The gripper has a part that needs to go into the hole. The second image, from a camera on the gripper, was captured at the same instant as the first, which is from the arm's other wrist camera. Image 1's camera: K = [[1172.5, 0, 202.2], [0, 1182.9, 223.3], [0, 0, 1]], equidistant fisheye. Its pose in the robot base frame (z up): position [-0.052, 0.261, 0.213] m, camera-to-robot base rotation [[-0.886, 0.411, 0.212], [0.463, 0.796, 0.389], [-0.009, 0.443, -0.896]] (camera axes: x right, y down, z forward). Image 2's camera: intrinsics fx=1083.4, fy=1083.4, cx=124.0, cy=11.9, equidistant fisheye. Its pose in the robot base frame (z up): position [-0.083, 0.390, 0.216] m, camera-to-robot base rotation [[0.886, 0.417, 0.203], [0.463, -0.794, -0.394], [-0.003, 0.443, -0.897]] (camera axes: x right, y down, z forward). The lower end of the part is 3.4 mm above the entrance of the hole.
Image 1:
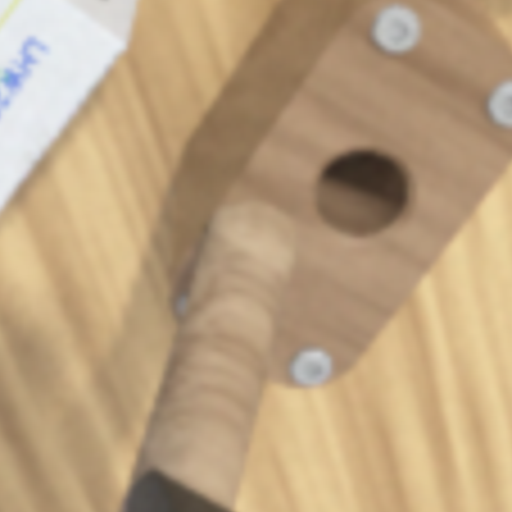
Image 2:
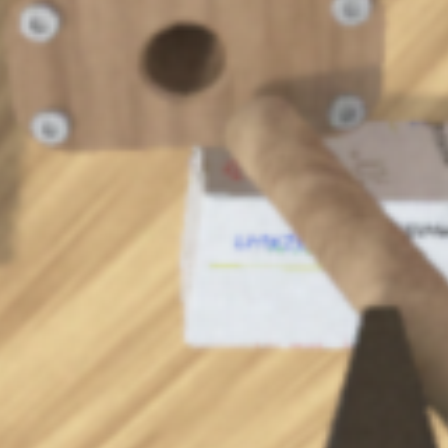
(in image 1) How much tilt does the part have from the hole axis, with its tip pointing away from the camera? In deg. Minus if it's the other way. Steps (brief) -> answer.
Tip at [253, 235]
30 mm back along its center line: [202, 422]
If it were straight, that would be at [262, 368]
The difference has a component of 54.0 px farther from the camera
At about 7.85 px/mm, that's 54.0 / 7.85 = 6.9 mm
Its back end leans asin(6.9 / 30) = 13° that way, so its tip points closer to the camera
Answer: -13
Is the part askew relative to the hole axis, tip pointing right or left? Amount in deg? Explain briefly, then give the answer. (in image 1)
Tip at [253, 235]
30 mm back along its center line: [202, 422]
If it were straight, that would be at [262, 368]
The difference has a component of 71.7 px left
At about 9.41 px/mm, that's 71.7 / 9.41 = 7.6 mm
Its back end leans asin(7.6 / 30) = 15° that way, so its tip points right
Answer: Right, 15°
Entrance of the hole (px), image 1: [362, 197]
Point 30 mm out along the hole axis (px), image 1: [393, 319]
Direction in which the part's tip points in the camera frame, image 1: [0.22, -0.66, 0.72]
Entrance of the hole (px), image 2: [186, 62]
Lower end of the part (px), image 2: [259, 128]
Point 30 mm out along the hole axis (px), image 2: [197, 181]
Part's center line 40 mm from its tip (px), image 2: [400, 295]
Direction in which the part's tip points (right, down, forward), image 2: [-0.34, -0.43, 0.84]
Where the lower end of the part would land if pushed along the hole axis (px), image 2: [257, 116]
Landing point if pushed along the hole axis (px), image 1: [252, 223]
